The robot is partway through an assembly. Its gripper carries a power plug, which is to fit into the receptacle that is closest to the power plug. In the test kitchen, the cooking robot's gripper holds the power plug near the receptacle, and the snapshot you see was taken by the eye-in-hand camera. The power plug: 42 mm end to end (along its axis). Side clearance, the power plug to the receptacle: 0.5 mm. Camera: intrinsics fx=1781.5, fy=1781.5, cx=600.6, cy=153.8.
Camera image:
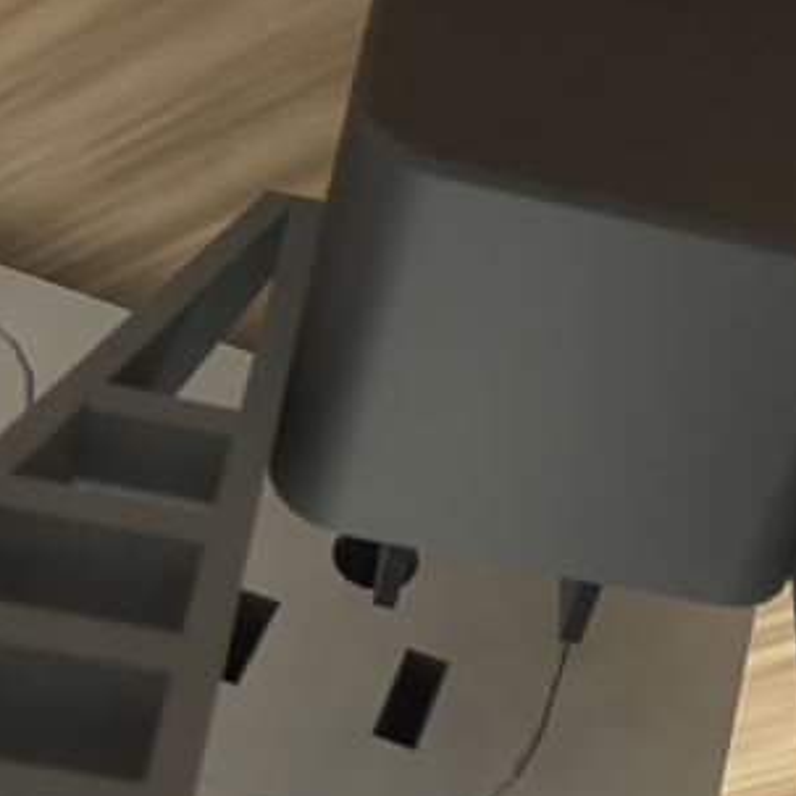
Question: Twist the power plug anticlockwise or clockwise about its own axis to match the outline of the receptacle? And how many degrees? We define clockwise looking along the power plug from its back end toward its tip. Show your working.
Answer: Across its tip, its midline runs from (383, 520) to (579, 558)
Matched to the receptacle, that would run from (387, 505) to (576, 574)
So it's rolled about 13° anticlockwise
So: clockwise, 13°

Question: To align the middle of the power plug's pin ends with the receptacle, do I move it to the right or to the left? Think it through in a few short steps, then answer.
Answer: Tip at (482, 539), receptacle at (349, 613)
Gap along the axis ≈ 7.1 mm
Pushed straight in, it lands at (461, 607)
Its miss has a component of 105.9 px to the right
Scale that way ≈ 13.92 px/mm
Offset = 105.9 / 13.92 = 7.6 mm
So: left

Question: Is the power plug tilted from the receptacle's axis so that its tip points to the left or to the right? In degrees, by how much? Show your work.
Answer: Tip at (482, 539)
30 mm back along its center line: (594, 199)
If it were straight, that would be at (585, 202)
The difference has a component of 7.7 px to the right
At about 16.18 px/mm, that's 7.7 / 16.18 = 0.5 mm
Its back end leans asin(0.5 / 30) = 1° that way, so its tip points to the left
So: left, 1°

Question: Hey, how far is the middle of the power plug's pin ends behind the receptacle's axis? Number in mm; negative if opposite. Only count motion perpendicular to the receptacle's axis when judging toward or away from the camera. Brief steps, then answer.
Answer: Tip at (482, 539), receptacle at (349, 613)
Gap along the axis ≈ 7.1 mm
Pushed straight in, it lands at (461, 607)
Its miss has a component of 35.3 px away from the viewer
Scale that way ≈ 10.68 px/mm
Offset = 35.3 / 10.68 = 3.3 mm
So: 3.3

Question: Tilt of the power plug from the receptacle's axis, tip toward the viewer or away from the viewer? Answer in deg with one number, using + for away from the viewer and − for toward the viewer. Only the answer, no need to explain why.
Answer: -1

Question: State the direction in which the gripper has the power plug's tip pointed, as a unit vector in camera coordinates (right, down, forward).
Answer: [-0.27, 0.81, 0.52]

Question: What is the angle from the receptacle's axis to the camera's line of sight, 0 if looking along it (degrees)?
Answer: 42°

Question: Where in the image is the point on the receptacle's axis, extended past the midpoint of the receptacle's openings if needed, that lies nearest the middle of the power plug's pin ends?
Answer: (367, 544)
